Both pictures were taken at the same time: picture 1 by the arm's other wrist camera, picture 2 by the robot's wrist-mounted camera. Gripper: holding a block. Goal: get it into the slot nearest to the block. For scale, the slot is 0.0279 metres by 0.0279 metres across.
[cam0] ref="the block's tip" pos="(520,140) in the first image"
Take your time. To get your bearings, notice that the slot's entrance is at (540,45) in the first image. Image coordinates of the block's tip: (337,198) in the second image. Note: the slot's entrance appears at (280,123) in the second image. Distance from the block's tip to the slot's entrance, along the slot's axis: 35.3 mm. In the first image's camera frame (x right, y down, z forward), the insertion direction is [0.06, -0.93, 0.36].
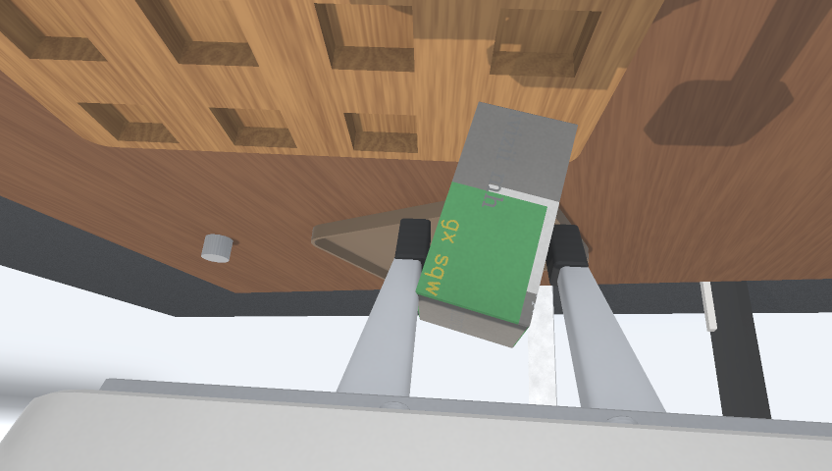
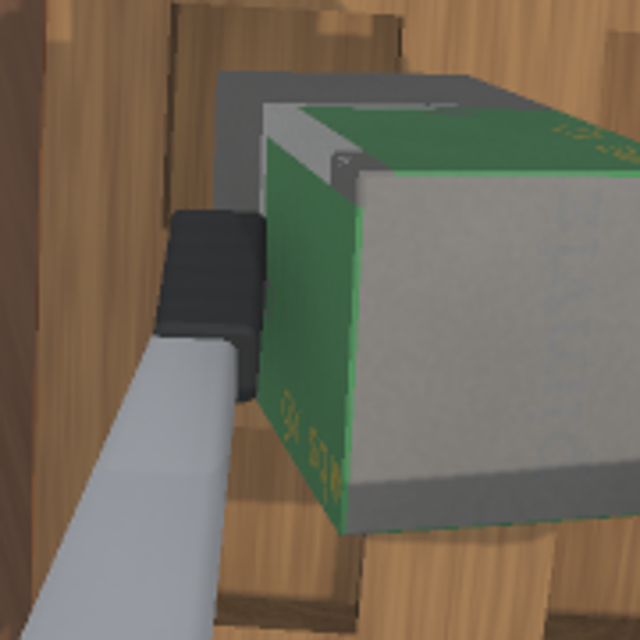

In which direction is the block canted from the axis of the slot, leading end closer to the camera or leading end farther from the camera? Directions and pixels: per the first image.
farther

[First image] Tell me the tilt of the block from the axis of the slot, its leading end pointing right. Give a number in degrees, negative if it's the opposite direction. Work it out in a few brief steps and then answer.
Leading end at (520,140)
50 mm back along its center line: (471,311)
If it were straight, that would be at (523,321)
The difference has a component of 50.6 px left
At about 4.24 px/mm, that's 50.6 / 4.24 = 11.9 mm
Its rear end leans asin(11.9 / 50) = 14° that way, so its leading end points right
Answer: 14

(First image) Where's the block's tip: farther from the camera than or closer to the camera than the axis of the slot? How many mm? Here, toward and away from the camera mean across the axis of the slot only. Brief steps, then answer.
Leading end at (520,140), slot at (540,45)
Gap along the axis ≈ 35.3 mm
Pushed straight in, it lands at (518,38)
Its miss has a component of 9.7 px closer to the camera
Scale that way ≈ 2.37 px/mm
Offset = 9.7 / 2.37 = 4.1 mm
Answer: 4.1 mm closer

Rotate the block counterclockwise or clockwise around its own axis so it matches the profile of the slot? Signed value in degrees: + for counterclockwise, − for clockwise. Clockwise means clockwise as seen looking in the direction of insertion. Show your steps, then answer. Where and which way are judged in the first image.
Across its leading end, its midline runs from (475,129) to (566,151)
Matched to the slot, that would run from (475,128) to (565,152)
So it's rolled about 1° counterclockwise
Answer: -1
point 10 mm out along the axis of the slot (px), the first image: (541,72)
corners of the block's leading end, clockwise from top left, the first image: (479,100), (578,123), (556,174), (472,153)
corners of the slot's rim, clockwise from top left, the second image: (171,2), (403,15), (388,243), (161,229)
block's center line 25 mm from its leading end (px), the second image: (411,257)
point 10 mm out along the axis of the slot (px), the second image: (277,134)
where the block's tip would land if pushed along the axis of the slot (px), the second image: (337,149)

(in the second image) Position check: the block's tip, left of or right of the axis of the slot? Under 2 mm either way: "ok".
right

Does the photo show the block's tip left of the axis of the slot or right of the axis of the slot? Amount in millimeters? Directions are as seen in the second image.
6.9 mm right
